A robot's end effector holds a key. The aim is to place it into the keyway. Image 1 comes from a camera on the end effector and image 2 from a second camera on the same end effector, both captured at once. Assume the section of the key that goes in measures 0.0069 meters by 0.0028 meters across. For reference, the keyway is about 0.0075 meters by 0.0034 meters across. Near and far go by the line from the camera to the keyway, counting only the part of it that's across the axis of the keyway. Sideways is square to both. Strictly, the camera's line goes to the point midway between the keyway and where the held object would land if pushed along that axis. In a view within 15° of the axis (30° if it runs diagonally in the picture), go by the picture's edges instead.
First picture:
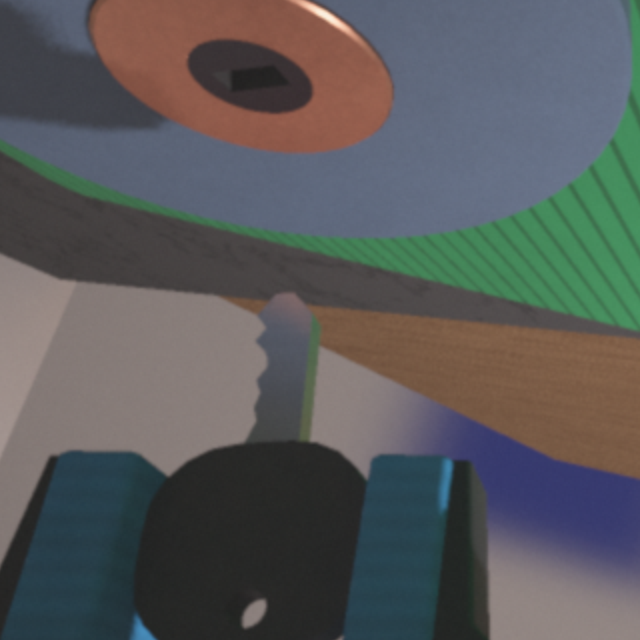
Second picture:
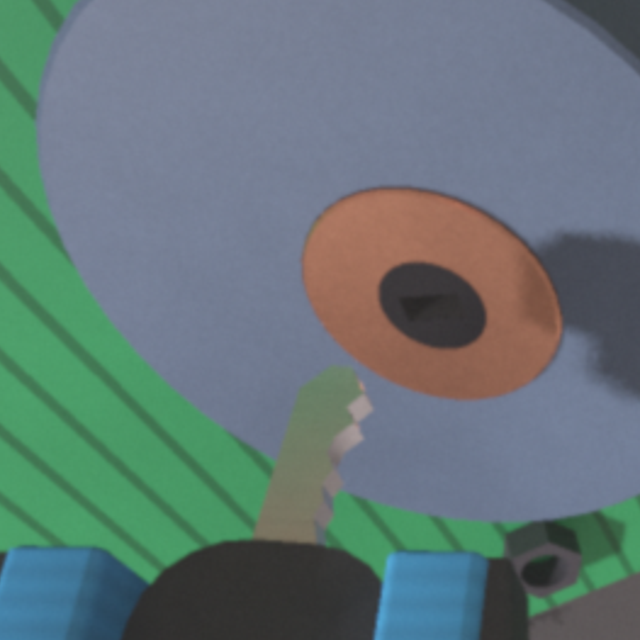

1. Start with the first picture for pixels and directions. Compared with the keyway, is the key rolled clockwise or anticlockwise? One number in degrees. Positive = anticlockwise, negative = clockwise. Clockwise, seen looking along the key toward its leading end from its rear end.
-9
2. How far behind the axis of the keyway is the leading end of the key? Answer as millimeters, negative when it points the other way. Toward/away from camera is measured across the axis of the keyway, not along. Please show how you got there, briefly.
The first picture: leading end at [290, 300], keyway at [251, 78]
The second picture: leading end at [346, 374], keyway at [432, 307]
Let g be the gap along the axis, d the offset away from the first picture's camera, and s the offset to the right in the first picture
s ≈ 5.0 mm
In the first picture it looks 23.4 mm out along the axis: 0.83 g + 0.55 d - 0.01 s = 23.4
In the second picture it looks 9.6 mm out along the axis: 0.67 g - 0.74 d + 0.04 s = 9.6
Solving: g = 22.9 mm, d = 8.0 mm
Answer: +8.0
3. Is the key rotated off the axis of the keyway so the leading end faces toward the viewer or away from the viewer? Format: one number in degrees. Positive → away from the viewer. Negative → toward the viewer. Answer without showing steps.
+12
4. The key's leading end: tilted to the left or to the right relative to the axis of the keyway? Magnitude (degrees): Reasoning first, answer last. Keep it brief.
Leading end at [290, 300]
30 mm back along its center line: [263, 534]
If it were straight, that would be at [280, 547]
The difference has a component of 19.0 px to the left
At about 10.0 px/mm, that's 19.0 / 10.0 = 1.9 mm
Its rear end leans asin(1.9 / 30) = 4° that way, so its leading end points to the right
Answer: 4° right
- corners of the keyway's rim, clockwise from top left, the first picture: [211, 72], [273, 64], [291, 84], [230, 91]
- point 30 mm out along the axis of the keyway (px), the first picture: [239, 328]
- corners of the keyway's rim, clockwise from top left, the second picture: [397, 297], [457, 293], [467, 316], [409, 320]
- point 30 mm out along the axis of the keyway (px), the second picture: [365, 490]
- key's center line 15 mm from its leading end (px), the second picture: [308, 504]
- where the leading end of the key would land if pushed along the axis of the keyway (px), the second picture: [403, 239]
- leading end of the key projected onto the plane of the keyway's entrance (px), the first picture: [296, 127]
